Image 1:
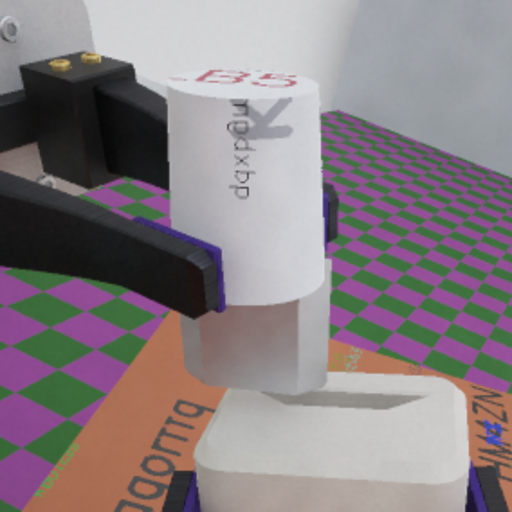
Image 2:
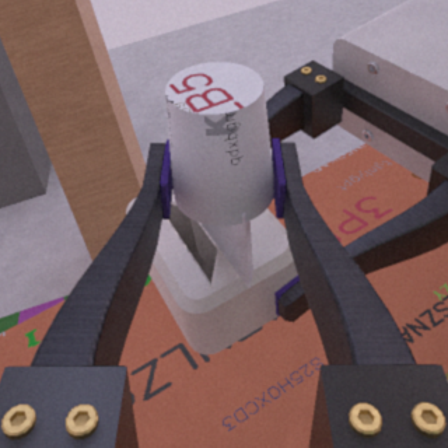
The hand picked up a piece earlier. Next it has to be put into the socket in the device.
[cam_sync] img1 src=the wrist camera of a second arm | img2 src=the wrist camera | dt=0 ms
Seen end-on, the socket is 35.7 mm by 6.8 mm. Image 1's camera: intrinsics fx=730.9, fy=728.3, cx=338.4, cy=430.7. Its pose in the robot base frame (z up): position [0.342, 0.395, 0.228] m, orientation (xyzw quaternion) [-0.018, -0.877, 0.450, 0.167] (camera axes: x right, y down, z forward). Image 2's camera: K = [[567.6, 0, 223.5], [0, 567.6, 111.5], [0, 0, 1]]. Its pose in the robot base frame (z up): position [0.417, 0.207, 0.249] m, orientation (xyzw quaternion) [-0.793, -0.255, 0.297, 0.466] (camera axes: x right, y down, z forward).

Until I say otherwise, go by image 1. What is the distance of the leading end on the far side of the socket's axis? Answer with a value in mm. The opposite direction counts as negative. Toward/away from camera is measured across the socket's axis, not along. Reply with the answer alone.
-1.5

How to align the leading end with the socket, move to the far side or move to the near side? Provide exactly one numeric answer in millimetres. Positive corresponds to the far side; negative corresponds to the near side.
+1.5

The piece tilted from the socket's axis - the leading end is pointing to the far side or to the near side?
Far side

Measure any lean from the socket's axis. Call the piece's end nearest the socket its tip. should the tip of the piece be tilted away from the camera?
no

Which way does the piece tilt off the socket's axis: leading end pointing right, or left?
Left

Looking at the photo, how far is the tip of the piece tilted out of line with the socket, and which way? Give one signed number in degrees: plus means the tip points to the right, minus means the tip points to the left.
-3°

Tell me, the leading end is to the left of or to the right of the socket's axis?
Left

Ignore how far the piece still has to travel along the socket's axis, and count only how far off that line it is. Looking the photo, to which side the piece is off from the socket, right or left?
Left
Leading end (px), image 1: (252, 385)
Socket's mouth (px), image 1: (337, 397)
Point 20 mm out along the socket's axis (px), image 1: (337, 297)
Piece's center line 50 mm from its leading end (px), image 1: (243, 95)
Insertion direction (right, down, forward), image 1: [0.01, 0.86, 0.51]
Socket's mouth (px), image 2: (191, 232)
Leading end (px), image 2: (230, 252)
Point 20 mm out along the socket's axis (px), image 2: (180, 183)
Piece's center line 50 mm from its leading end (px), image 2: (214, 92)
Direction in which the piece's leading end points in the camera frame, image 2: [0.07, 0.83, 0.55]
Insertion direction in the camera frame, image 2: [0.11, 0.77, 0.63]
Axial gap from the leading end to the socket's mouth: 4.0 mm
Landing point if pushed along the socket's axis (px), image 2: (231, 261)
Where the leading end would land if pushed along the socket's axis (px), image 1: (254, 404)

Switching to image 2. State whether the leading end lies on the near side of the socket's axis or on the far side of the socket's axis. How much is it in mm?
Near side, 13.0 mm

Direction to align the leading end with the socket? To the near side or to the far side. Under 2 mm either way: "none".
Far side
